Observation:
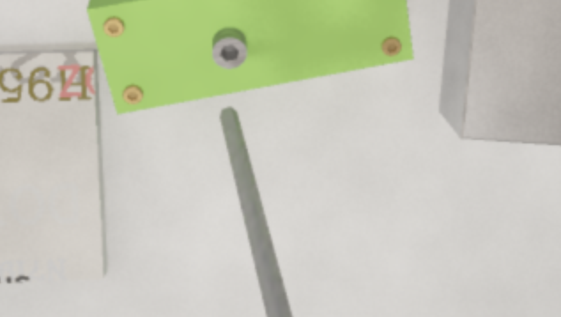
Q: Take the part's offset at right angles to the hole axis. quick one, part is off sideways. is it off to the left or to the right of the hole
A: to the left
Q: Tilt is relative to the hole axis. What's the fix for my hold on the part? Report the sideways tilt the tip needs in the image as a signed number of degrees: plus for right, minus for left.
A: 6.5°
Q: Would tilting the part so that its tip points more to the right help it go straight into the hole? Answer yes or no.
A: yes
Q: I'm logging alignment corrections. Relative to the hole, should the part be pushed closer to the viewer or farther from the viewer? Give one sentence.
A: It should be pushed closer to the viewer.
